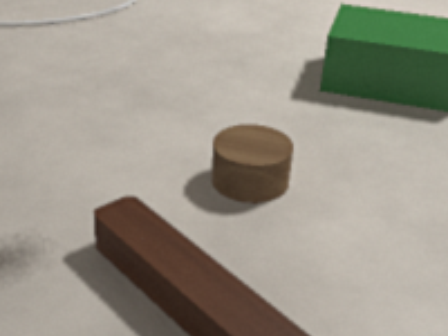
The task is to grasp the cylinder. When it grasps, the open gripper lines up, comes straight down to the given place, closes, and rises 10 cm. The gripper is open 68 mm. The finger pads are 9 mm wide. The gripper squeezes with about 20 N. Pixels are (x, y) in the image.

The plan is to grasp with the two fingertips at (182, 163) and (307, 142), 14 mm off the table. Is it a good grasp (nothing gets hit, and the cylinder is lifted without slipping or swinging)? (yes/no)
yes
